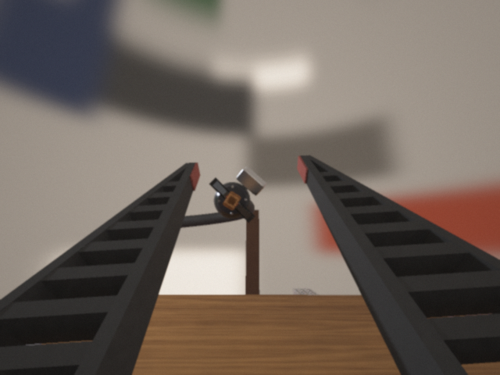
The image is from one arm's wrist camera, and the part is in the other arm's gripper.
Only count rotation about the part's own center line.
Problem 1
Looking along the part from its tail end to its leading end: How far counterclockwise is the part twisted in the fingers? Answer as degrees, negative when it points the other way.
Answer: -11.6

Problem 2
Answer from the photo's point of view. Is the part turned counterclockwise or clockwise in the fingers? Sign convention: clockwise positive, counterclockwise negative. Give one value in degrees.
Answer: -11.6

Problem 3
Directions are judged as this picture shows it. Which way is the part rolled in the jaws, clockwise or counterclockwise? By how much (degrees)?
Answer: 11.6° counterclockwise
